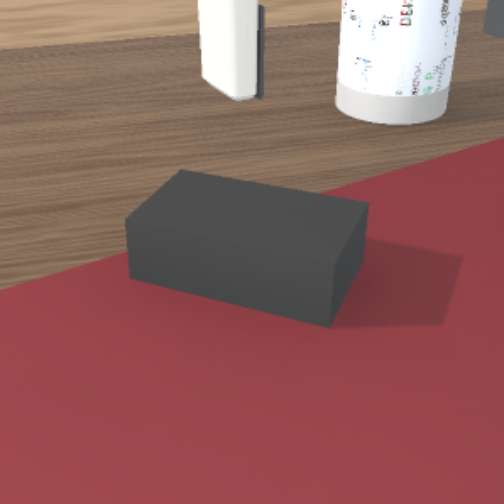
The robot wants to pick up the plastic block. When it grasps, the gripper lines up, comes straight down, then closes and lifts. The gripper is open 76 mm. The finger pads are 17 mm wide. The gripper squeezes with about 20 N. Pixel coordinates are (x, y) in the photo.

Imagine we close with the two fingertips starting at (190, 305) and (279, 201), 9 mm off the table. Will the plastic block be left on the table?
No.
